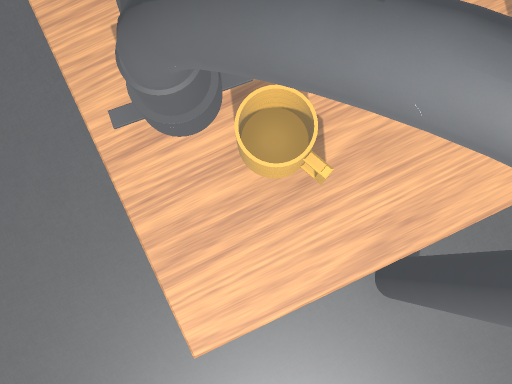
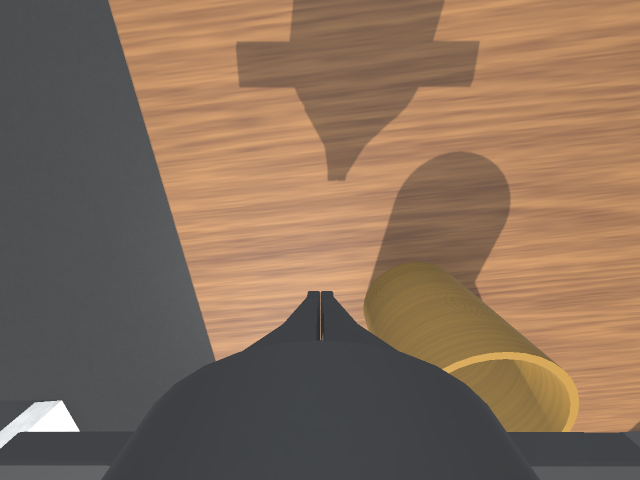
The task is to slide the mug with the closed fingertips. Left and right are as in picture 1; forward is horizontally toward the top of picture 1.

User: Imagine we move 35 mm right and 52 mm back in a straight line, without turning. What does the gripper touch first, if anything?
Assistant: Nothing
